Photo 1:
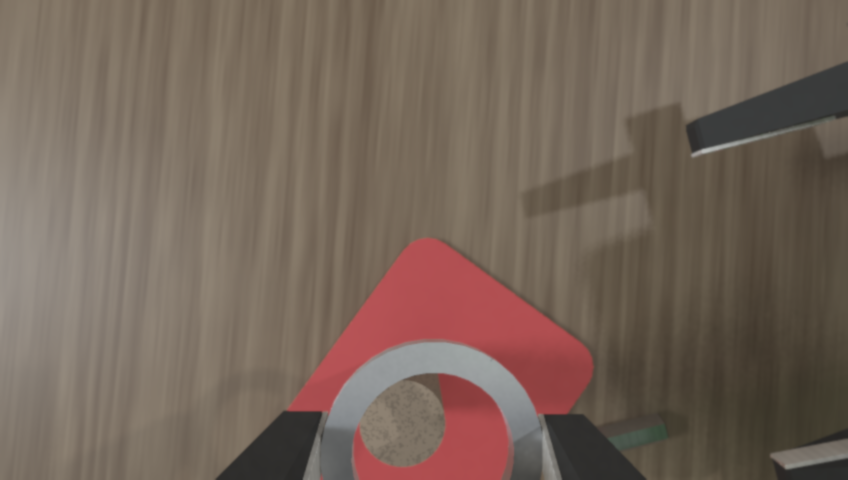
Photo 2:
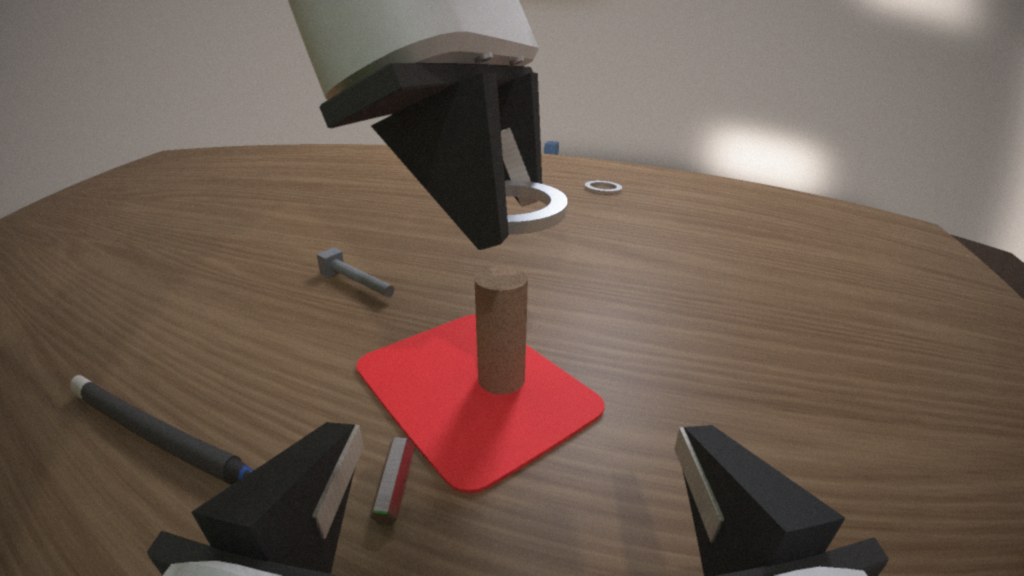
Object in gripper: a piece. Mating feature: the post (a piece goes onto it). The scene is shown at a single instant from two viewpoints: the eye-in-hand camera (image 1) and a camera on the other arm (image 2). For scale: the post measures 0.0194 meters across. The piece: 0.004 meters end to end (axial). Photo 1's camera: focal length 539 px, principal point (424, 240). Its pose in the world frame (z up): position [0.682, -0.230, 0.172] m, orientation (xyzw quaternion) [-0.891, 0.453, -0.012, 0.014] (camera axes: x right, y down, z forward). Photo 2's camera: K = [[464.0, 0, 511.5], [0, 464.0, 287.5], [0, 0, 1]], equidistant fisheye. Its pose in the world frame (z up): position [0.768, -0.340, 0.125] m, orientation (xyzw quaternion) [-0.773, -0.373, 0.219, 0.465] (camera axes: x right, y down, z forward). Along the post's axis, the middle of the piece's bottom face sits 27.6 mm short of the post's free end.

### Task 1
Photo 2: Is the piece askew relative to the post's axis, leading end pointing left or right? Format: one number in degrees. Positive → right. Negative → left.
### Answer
1
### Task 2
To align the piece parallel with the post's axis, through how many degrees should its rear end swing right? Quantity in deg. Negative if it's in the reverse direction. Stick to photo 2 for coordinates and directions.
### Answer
1
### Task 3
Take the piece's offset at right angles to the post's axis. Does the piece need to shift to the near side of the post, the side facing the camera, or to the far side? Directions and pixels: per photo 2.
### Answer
far
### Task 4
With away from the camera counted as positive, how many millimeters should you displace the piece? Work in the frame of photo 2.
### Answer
7 mm
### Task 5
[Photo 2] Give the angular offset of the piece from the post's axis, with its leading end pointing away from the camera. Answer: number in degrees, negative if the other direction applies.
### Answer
3
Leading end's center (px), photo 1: (431, 446)
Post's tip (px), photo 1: (402, 423)
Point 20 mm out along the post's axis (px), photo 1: (399, 455)
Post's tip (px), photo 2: (501, 277)
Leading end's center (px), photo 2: (508, 210)
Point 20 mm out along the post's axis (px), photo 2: (501, 225)
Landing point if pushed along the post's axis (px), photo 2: (508, 286)
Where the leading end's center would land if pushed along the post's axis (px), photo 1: (428, 403)
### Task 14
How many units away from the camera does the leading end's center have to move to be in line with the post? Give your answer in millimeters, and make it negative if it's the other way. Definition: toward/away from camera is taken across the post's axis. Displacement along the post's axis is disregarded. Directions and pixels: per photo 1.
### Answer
5
